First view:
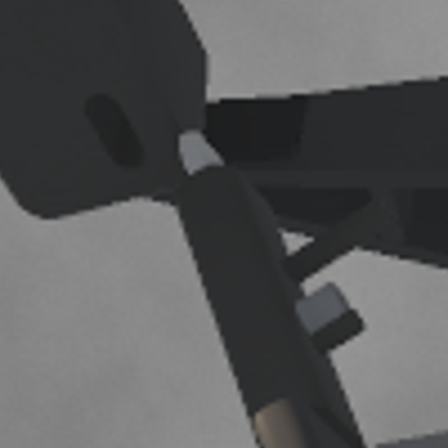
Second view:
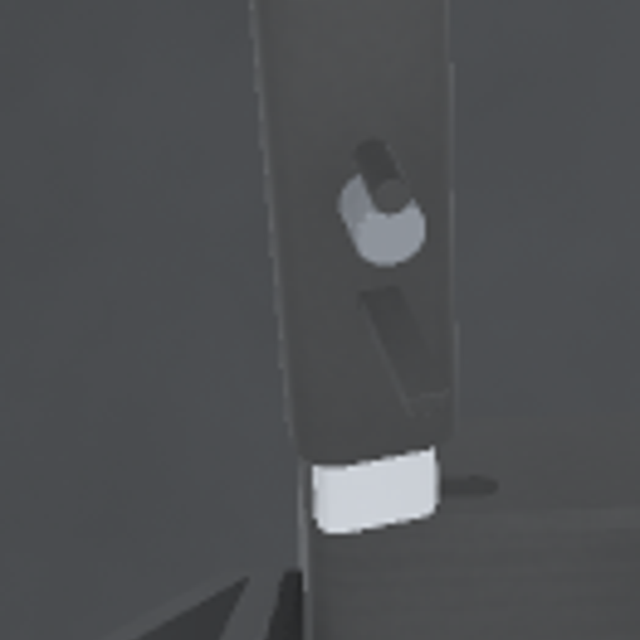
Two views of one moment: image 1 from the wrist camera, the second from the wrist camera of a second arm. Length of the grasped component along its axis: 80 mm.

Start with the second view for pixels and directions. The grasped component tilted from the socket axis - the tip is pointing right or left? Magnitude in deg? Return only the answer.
Right, 1.5 deg
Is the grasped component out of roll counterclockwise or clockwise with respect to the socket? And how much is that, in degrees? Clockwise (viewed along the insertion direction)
Counterclockwise, 10.1 deg
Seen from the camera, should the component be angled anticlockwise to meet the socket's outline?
No
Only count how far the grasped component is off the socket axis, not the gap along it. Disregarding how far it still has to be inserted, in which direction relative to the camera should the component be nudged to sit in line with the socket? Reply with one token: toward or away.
away
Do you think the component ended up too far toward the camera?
Yes
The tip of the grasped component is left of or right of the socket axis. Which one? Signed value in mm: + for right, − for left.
-4
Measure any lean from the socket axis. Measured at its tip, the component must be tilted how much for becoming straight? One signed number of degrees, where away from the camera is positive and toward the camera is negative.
-17.0°
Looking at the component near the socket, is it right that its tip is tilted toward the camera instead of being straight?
No
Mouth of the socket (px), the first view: (115, 132)
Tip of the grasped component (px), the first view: (206, 159)
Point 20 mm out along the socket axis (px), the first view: (91, 289)
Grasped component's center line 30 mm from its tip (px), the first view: (290, 385)
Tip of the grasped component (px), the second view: (377, 514)
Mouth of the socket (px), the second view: (434, 487)
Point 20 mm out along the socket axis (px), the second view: (434, 189)
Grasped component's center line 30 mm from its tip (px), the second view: (354, 88)
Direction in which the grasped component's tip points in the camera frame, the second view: [0.00, 0.71, 0.70]
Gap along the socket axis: 1 mm
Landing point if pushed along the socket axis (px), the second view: (377, 535)
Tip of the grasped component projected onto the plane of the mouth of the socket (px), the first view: (207, 149)
